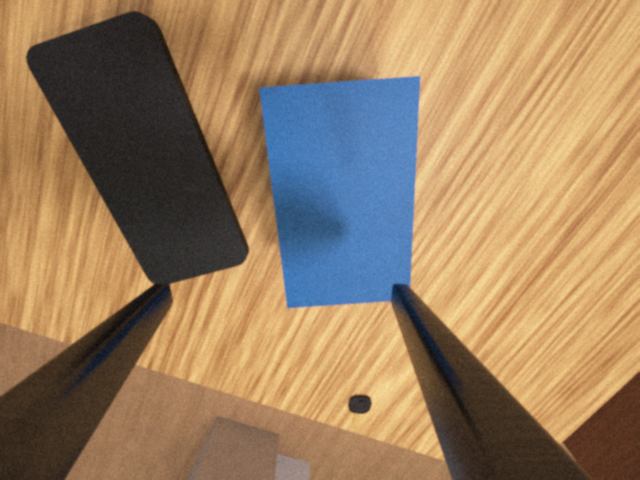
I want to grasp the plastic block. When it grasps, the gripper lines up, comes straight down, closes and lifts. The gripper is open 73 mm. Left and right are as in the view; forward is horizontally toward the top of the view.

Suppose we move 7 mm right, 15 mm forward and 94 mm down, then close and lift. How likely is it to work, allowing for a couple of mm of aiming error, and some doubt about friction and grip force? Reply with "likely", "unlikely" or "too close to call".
unlikely

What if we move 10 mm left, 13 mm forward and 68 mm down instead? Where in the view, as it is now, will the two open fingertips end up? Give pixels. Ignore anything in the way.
(201, 198) and (345, 199)

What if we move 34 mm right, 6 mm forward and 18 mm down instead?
(279, 253) and (471, 254)

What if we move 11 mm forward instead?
(165, 263) and (394, 263)

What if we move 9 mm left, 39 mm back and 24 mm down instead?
(187, 340) and (352, 339)
